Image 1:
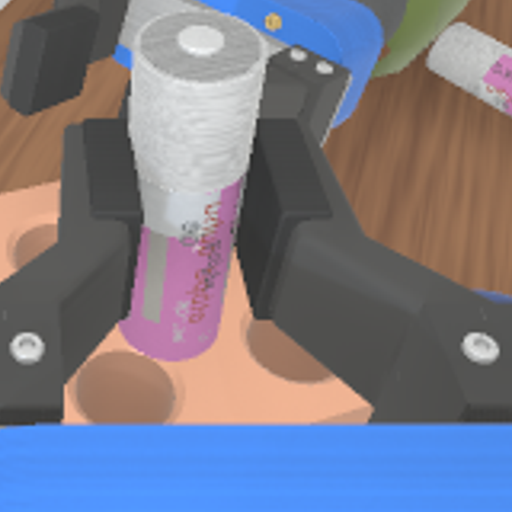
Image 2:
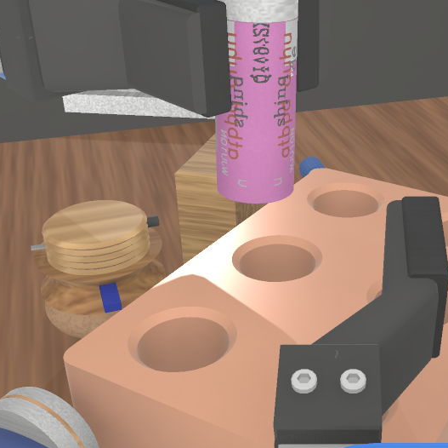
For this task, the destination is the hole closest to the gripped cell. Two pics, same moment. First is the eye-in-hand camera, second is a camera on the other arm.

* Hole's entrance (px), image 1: (125, 386)
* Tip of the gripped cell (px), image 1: (167, 320)
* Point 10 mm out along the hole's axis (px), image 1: (130, 359)
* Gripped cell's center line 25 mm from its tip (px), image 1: (177, 238)
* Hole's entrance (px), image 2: (277, 257)
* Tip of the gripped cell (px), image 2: (255, 188)
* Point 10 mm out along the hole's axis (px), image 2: (276, 227)
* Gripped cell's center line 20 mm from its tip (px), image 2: (255, 119)
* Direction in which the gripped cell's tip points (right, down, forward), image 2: [-0.05, 0.89, 0.45]
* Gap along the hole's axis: 24.4 mm
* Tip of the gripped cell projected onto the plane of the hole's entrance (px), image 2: (258, 264)
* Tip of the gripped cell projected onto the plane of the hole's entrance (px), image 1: (154, 388)
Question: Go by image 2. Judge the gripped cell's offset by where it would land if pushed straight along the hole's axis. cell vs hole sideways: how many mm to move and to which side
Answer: 5.5 mm, right
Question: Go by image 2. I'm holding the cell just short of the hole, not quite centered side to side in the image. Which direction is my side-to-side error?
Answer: Leftward.
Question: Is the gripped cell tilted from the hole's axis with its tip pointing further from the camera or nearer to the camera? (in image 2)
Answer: Nearer
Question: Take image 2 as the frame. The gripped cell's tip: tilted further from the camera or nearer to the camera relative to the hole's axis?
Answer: Nearer
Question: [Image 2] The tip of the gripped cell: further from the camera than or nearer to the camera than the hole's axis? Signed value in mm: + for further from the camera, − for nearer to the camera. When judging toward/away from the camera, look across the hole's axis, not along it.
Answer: -3.5
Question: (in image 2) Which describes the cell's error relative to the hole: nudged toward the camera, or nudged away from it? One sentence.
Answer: It's nudged toward the camera.
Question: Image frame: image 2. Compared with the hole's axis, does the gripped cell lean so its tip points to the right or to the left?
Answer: Left
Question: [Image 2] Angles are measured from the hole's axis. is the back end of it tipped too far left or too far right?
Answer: right
